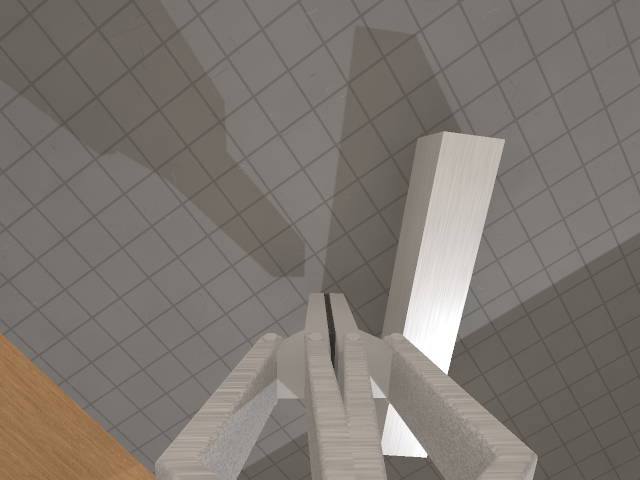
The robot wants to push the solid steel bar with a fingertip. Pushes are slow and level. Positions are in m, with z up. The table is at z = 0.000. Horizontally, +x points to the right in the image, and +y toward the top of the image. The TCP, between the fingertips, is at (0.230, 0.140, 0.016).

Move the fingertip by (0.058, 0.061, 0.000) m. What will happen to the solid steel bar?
It slides, and turns clockwise by about 15° (seen from above).

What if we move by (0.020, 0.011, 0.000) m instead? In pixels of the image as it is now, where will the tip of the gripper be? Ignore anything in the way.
(369, 289)
